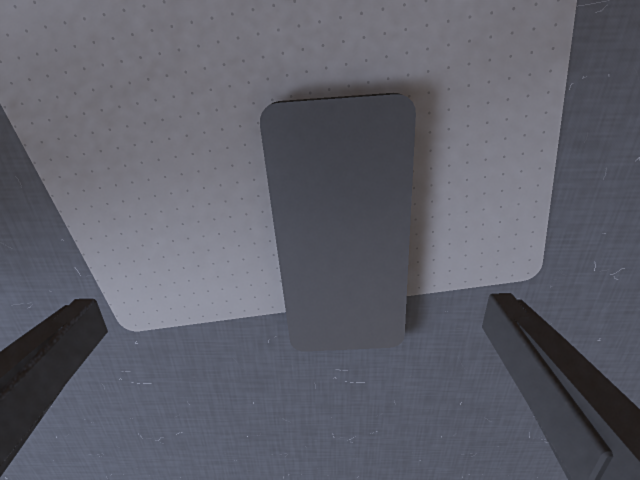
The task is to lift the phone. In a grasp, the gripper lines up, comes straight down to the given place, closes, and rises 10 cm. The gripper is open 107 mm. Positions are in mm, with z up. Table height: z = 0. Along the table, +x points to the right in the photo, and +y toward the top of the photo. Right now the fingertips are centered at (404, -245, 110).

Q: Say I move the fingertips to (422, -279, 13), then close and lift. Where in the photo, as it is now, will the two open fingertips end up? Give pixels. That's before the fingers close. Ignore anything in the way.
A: (244, 254) and (432, 251)

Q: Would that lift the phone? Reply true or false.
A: false

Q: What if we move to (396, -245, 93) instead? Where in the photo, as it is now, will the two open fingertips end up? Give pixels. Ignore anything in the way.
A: (108, 281) and (437, 277)

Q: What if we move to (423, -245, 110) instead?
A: (168, 315) and (551, 311)

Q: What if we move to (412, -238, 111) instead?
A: (124, 297) and (518, 292)

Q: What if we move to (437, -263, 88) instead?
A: (240, 316) and (539, 312)
